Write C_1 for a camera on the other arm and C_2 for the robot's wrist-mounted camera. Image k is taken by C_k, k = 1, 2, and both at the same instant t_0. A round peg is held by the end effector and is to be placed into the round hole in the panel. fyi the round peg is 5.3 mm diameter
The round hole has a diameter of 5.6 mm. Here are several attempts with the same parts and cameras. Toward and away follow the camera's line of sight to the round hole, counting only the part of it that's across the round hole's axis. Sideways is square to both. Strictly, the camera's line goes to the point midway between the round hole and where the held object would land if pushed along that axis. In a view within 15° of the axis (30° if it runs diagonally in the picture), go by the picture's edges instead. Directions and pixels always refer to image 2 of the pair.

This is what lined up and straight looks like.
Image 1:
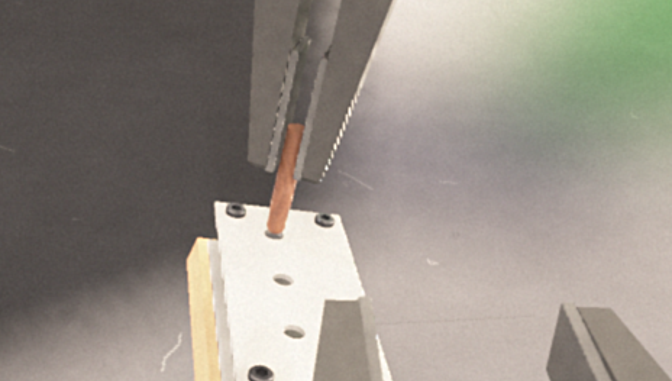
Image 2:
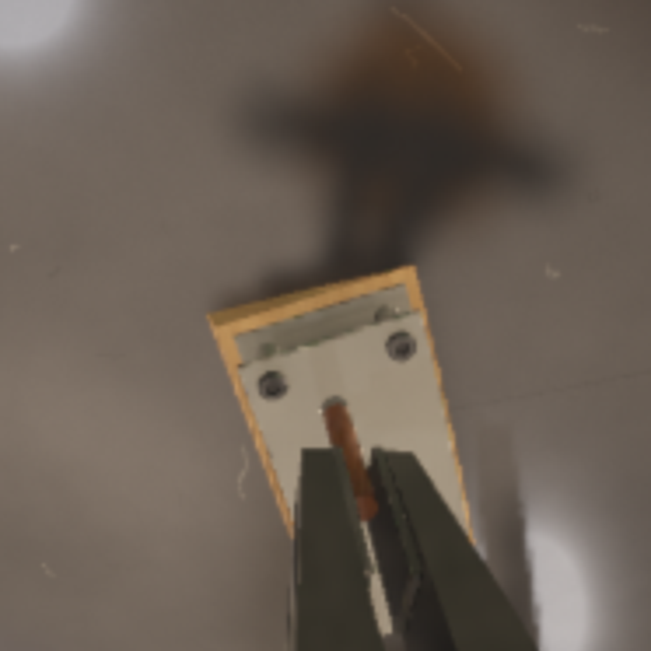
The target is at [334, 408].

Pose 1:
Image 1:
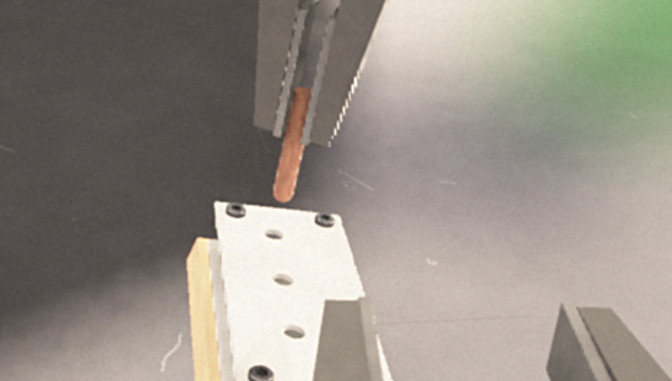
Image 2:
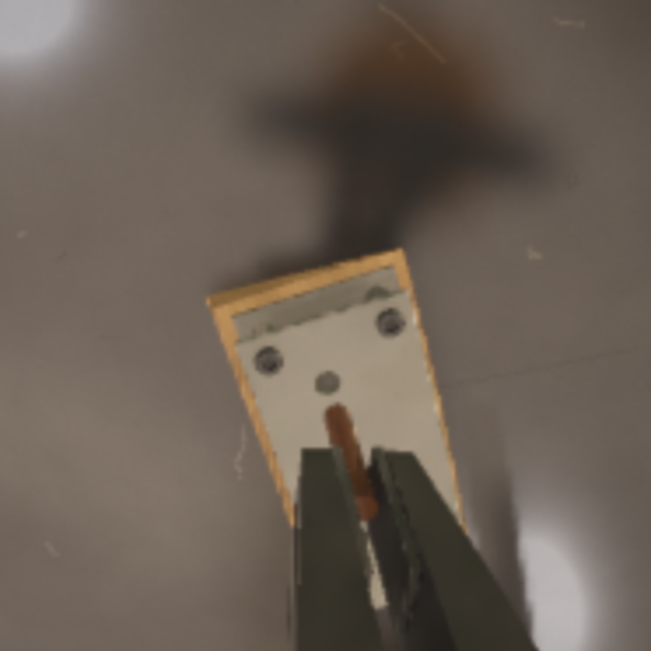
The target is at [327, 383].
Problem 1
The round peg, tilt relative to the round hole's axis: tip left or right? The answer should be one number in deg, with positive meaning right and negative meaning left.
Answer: 0
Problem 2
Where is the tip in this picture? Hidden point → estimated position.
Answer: [335, 410]
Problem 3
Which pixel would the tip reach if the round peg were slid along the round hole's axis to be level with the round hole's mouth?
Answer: [327, 383]

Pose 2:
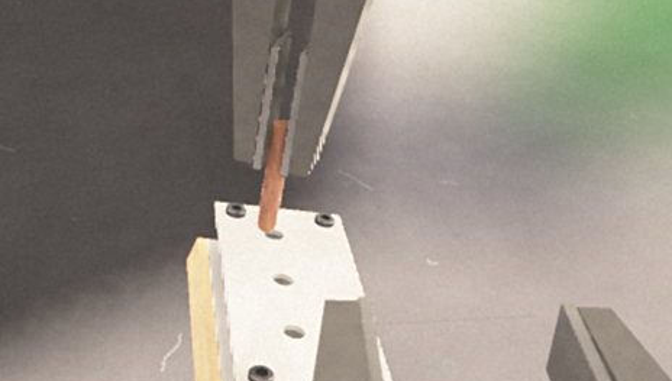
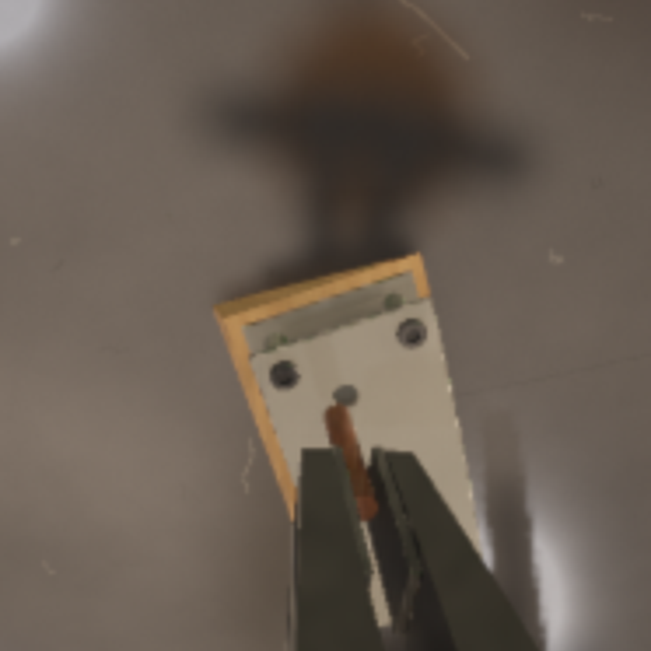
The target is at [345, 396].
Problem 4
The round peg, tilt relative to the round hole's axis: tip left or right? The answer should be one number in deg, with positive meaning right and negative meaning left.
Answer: 2
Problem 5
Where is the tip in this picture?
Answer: [335, 410]
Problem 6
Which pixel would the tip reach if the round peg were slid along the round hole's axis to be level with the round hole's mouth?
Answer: [333, 405]

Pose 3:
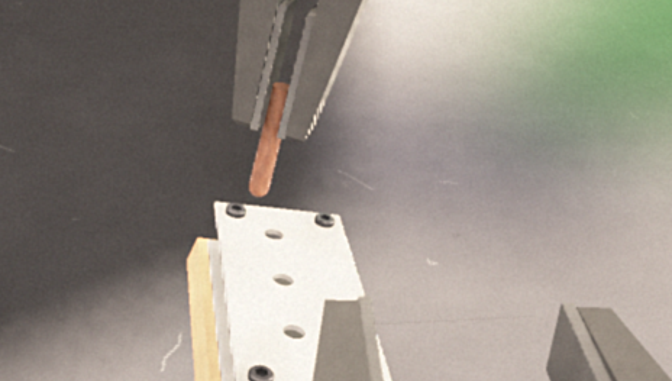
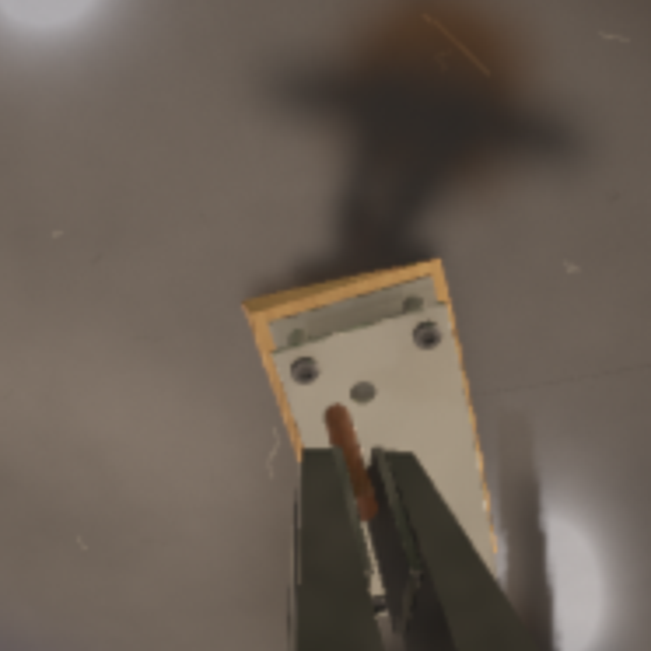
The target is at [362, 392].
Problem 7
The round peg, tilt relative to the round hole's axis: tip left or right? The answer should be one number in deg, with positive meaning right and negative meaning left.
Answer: -2
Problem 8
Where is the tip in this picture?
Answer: [335, 410]
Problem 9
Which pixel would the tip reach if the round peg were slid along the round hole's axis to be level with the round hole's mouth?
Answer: [329, 385]

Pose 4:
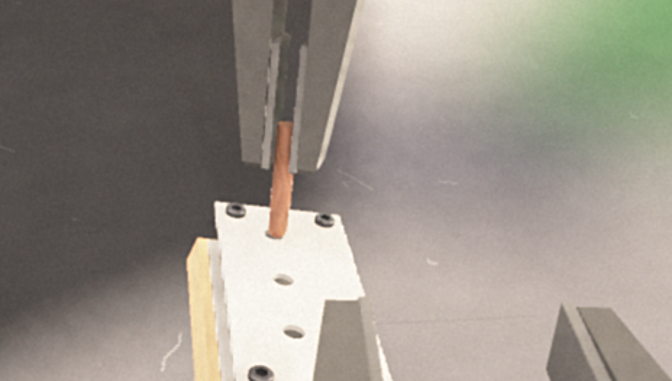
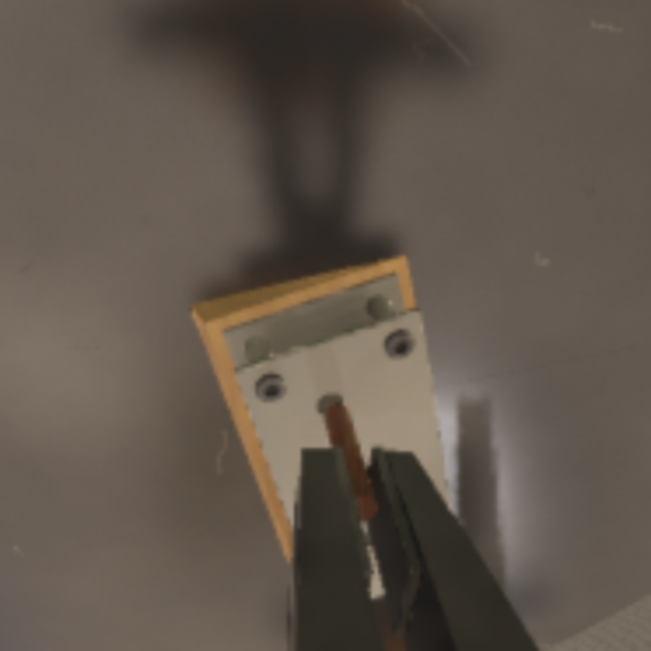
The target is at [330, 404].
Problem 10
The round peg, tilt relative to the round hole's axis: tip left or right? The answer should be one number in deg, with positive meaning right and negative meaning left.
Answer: 4
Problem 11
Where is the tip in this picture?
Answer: [335, 410]
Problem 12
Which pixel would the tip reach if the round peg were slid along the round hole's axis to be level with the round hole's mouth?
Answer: [334, 409]

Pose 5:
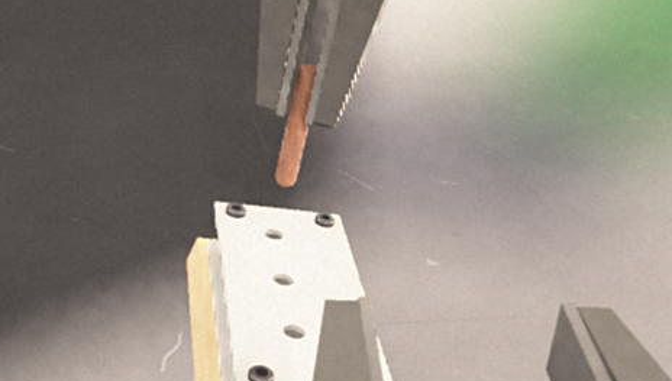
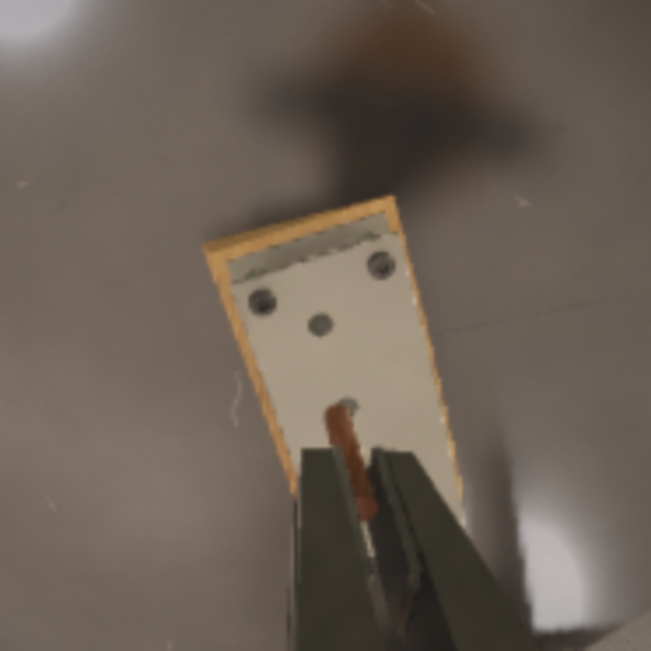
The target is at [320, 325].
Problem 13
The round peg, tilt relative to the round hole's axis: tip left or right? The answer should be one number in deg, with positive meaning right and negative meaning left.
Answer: 0
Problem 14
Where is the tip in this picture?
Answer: [335, 410]
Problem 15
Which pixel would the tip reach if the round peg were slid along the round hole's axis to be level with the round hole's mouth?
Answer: [321, 361]
